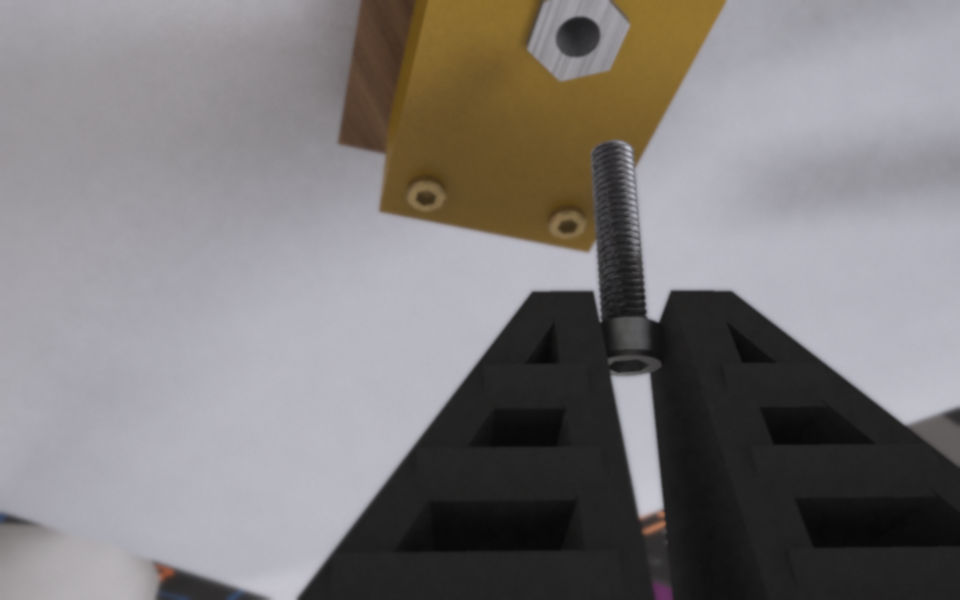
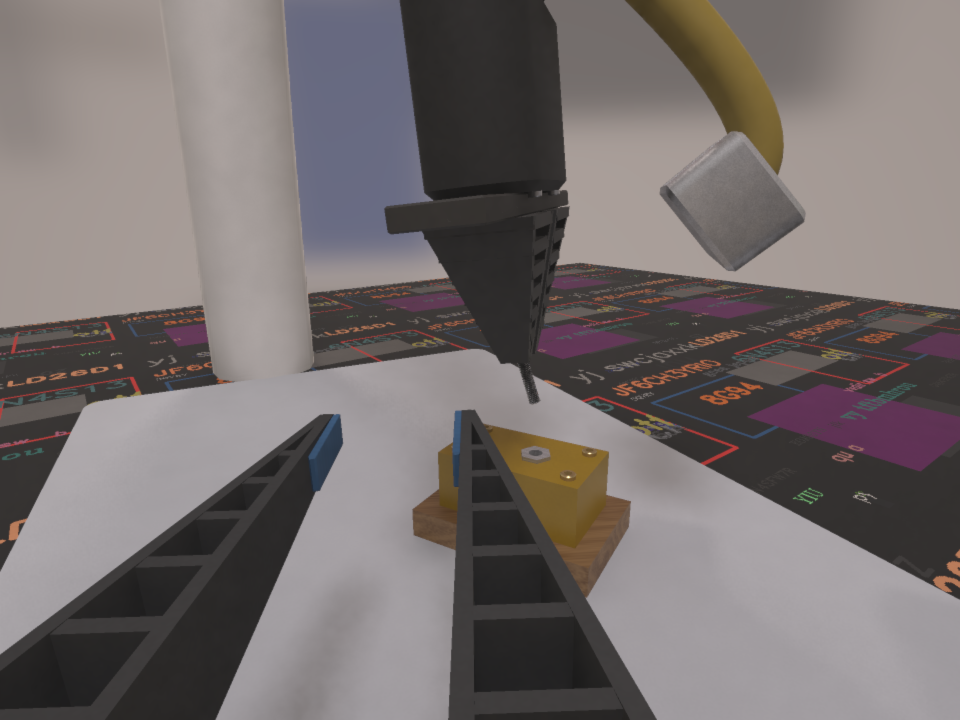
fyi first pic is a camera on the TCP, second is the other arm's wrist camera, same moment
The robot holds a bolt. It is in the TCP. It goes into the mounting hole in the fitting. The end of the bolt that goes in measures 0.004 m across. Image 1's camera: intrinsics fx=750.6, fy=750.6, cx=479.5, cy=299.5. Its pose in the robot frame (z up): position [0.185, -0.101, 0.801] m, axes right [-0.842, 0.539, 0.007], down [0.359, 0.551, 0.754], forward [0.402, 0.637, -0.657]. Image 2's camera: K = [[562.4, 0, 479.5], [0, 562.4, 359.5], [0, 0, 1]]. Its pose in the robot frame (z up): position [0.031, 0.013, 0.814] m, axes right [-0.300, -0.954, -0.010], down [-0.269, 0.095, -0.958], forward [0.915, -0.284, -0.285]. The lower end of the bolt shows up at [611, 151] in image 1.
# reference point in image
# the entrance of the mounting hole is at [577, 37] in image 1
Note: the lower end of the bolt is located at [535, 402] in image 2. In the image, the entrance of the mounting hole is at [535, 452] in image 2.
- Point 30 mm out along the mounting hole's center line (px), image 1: [611, 226]
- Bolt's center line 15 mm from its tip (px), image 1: [622, 300]
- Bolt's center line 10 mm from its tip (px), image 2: [526, 375]
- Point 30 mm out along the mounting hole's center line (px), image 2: [537, 372]
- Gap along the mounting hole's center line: 20 mm
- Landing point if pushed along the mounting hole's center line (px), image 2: [534, 454]
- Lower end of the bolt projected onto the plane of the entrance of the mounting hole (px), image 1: [590, 40]
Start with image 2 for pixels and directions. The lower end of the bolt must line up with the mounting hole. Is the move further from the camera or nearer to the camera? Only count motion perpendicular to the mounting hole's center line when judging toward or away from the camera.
Further
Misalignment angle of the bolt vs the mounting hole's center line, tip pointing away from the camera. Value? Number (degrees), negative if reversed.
-3.9
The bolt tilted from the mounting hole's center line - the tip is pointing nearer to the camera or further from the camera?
Nearer
